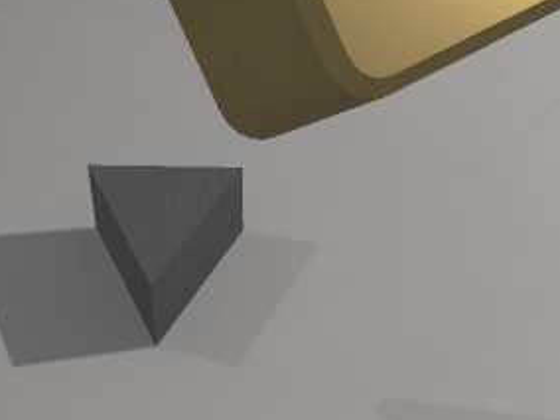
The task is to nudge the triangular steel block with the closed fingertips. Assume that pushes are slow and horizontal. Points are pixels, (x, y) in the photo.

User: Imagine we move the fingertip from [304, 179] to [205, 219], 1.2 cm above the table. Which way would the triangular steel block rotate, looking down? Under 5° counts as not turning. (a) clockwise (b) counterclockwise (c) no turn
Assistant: c
